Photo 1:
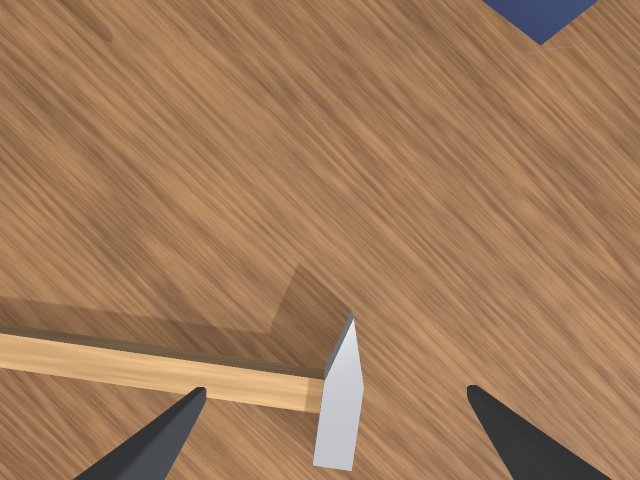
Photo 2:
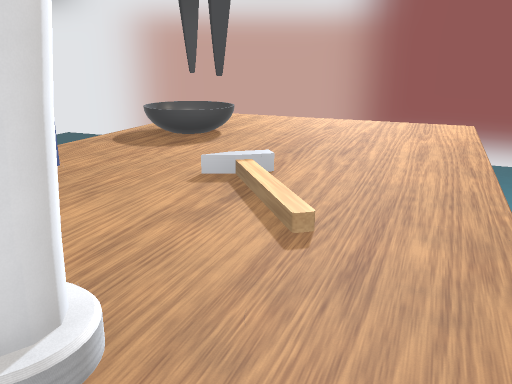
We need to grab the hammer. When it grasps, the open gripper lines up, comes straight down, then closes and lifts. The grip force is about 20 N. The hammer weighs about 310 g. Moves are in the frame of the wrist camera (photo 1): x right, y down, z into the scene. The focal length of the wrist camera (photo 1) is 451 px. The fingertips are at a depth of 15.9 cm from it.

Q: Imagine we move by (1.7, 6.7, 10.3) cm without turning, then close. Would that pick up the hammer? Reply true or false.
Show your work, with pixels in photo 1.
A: Open fingertips: (279, 448) and (437, 448)
Their height above the table: 1.6 cm
Way in: clear.
The fingers overlap it by 0.6 cm from their tips.
Width at the pads: 2.2 cm
Once gripped, the pads press on it head-on.
Weight: about 310 g
Center of mass: (315, 396), 3.1 cm horizontally from the middle of where it's gripped
The pads can hold that.
Answer: true
